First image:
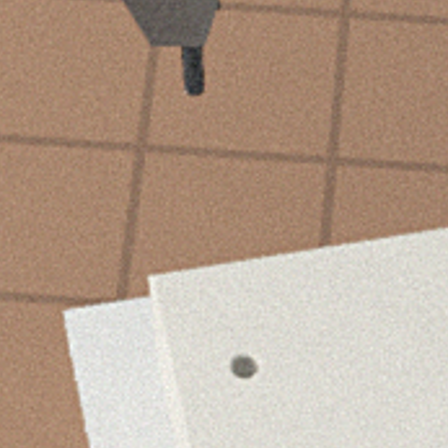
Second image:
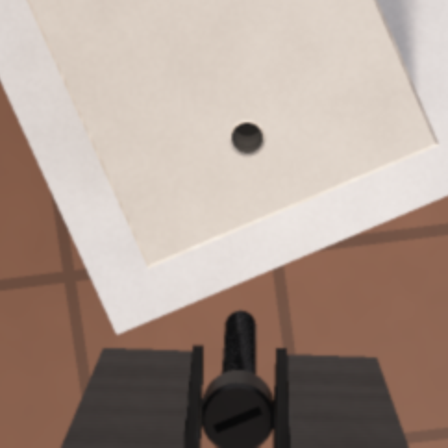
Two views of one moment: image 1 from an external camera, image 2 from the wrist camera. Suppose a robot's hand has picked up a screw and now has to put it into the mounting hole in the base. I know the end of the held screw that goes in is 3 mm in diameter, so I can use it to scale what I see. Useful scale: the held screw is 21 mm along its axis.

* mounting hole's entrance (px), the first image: (244, 365)
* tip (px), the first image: (194, 88)
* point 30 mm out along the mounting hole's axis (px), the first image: (238, 246)
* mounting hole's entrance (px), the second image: (247, 138)
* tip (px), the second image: (240, 324)
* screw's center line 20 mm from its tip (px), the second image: (237, 412)
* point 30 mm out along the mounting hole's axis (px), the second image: (245, 188)
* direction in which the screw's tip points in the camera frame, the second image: [0.02, -0.09, 1.00]
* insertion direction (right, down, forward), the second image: [0.02, -0.09, 1.00]
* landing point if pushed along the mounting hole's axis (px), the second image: (245, 174)
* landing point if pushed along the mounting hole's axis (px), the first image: (213, 358)

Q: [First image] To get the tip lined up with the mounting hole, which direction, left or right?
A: right

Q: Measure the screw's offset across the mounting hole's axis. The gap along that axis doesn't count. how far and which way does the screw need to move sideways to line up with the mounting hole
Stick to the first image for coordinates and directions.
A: 5.0 mm right

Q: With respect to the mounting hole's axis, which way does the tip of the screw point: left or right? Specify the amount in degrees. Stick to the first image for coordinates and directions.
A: 0 degrees

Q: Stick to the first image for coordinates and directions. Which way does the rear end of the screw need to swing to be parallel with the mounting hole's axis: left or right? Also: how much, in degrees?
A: 0 degrees

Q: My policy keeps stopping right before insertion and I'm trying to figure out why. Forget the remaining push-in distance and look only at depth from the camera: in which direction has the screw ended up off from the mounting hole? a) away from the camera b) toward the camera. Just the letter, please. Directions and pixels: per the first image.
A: a

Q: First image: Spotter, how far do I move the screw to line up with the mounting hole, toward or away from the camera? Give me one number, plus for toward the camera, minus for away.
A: +1.7 mm
